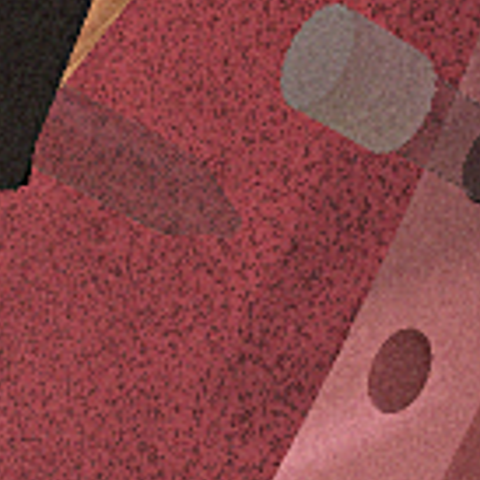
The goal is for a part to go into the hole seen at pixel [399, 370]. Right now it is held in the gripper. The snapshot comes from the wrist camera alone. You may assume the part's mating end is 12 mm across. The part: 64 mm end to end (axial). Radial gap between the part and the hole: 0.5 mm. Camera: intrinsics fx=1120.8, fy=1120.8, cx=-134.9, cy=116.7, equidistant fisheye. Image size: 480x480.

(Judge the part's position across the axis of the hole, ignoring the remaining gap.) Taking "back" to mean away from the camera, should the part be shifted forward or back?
forward
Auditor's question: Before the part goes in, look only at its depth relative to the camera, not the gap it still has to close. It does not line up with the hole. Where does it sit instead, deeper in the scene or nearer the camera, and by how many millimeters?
Deeper in the scene, 17.2 mm
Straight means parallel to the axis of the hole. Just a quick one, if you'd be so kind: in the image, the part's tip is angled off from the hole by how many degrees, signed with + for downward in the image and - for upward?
+3°
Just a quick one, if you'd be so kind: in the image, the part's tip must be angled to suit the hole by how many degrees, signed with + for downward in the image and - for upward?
-3°
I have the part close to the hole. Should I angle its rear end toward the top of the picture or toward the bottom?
Bottom
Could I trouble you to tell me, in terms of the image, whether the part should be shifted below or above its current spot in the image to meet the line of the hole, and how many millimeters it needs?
Below, 9.0 mm
